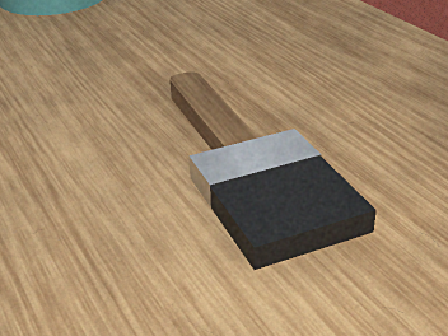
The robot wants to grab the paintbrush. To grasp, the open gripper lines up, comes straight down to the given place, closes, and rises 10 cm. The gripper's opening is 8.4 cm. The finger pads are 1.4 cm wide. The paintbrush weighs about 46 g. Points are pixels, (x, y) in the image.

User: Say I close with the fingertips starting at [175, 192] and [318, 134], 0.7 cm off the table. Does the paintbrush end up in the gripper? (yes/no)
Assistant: yes
